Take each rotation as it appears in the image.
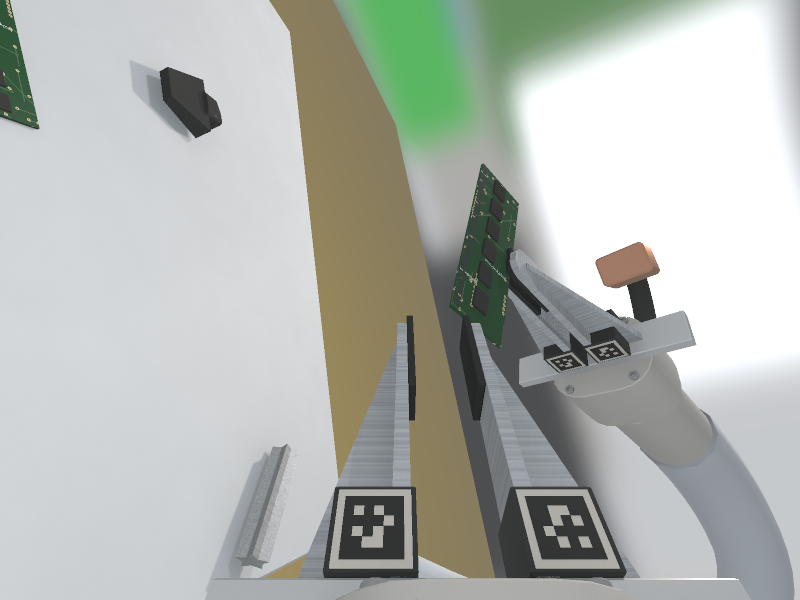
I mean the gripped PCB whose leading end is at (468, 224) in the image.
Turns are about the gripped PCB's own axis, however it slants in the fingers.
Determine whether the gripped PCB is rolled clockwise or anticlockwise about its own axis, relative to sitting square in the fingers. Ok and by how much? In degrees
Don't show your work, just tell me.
4° clockwise

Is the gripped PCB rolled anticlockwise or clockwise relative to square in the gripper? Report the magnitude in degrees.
4° clockwise

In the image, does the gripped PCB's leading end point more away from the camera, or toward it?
toward
